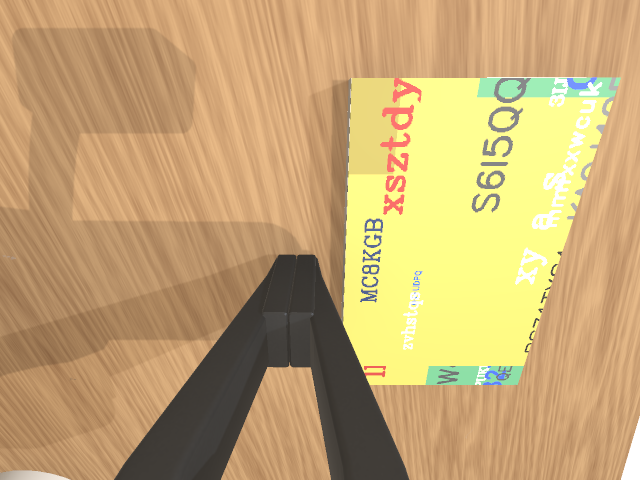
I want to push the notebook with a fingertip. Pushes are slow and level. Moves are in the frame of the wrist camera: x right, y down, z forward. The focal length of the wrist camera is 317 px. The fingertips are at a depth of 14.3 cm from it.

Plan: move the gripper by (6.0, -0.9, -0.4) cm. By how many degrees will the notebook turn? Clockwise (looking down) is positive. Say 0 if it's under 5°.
0

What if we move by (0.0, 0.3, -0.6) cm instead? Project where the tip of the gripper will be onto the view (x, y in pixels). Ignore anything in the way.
(296, 284)

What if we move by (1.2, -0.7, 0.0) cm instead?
(323, 260)

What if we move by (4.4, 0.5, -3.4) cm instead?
(418, 301)
